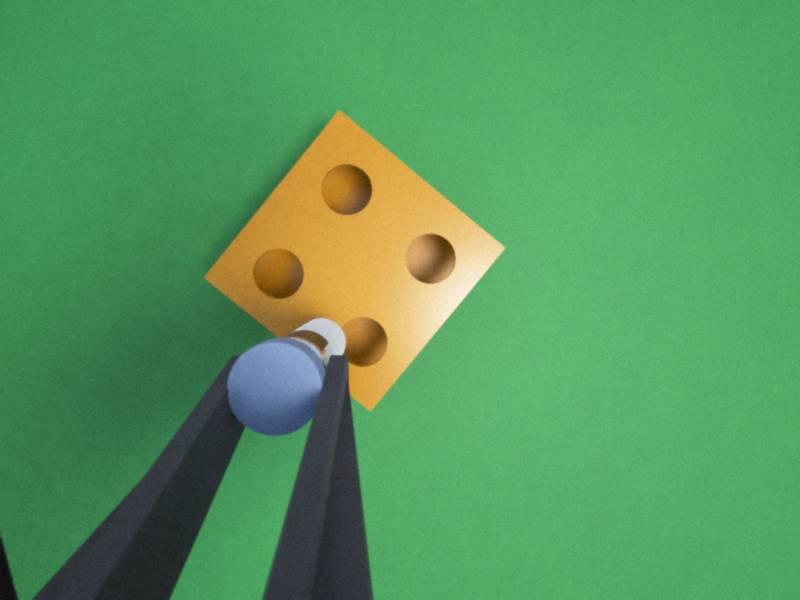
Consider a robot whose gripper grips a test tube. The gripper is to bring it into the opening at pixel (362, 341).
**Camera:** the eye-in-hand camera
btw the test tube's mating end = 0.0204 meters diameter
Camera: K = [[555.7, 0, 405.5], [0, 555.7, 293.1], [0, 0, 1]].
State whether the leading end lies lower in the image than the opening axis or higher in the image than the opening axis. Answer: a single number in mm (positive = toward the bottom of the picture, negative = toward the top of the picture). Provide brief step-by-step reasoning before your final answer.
Leading end at [321, 341], opening at [362, 341]
Gap along the axis ≈ 1.2 mm
Pushed straight in, it lands at [322, 341]
Its miss has a component of 0.5 px toward the top of the picture
Scale that way ≈ 2.33 px/mm
Offset = 0.5 / 2.33 = 0.2 mm
Answer: -0.2

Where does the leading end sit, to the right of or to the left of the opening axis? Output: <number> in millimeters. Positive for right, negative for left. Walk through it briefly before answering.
Leading end at [321, 341], opening at [362, 341]
Gap along the axis ≈ 1.2 mm
Pushed straight in, it lands at [322, 341]
Its miss has a component of 40.2 px left
Scale that way ≈ 2.35 px/mm
Offset = 40.2 / 2.35 = 17.1 mm
Answer: -17.1
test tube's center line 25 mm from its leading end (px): [313, 350]
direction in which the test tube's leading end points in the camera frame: [-0.02, -0.05, 1.00]
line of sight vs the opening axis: 8°
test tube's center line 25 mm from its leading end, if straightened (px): [313, 350]
